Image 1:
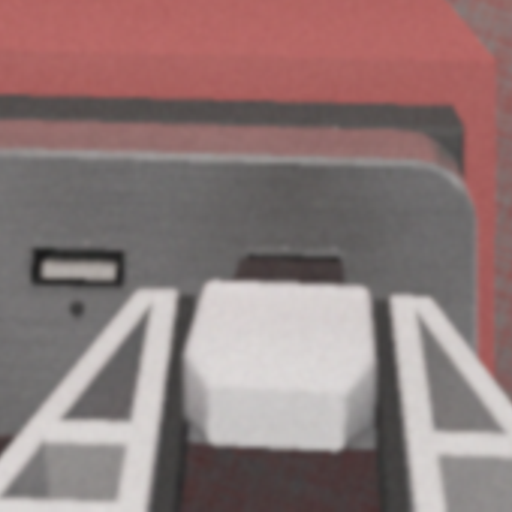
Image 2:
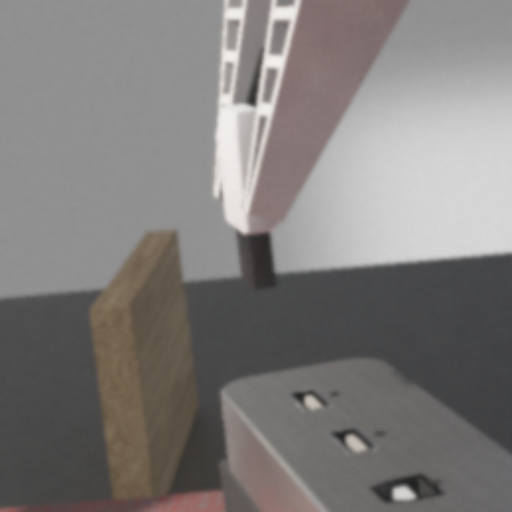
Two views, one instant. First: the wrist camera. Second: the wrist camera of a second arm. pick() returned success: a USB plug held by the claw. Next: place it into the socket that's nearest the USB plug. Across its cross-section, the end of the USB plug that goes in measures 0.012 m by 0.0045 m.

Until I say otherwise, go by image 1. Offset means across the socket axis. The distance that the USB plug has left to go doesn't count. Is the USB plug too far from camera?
No
